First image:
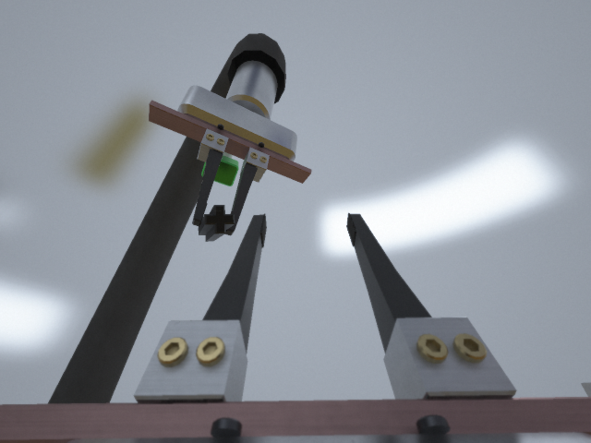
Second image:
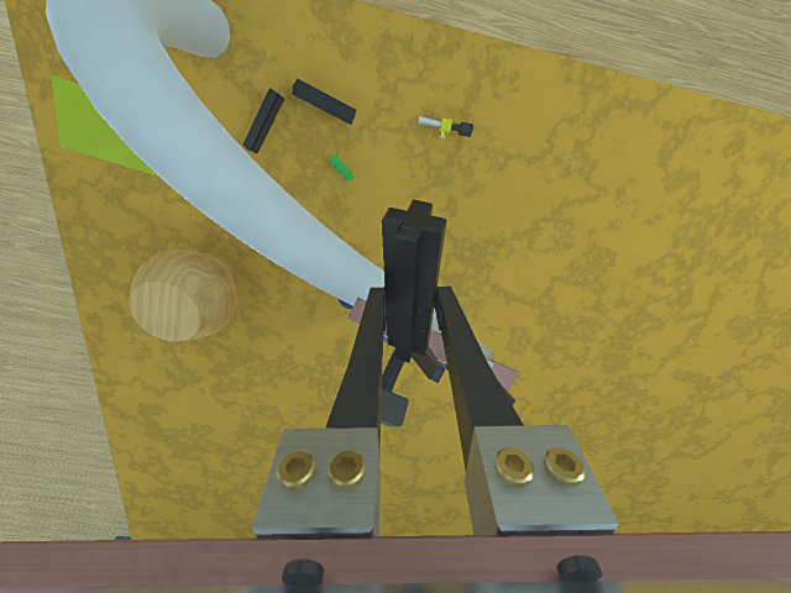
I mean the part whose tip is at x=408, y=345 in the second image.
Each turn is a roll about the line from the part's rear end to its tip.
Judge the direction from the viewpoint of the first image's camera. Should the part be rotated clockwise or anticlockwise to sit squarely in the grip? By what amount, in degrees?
19° clockwise
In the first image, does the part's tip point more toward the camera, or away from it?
Toward
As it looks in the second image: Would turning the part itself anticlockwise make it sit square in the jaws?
Yes
